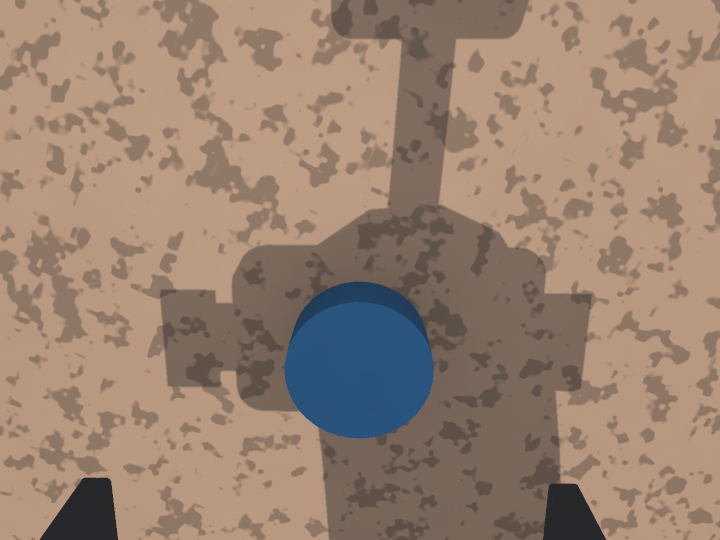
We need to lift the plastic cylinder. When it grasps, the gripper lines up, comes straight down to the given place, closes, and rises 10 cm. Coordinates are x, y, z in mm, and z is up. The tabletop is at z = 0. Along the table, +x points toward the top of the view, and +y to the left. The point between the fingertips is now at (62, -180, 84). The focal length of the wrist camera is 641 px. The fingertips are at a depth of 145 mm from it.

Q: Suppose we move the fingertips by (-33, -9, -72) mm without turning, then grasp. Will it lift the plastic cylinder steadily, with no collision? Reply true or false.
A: false

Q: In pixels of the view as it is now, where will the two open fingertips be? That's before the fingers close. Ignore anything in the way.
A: (229, 462) and (505, 466)
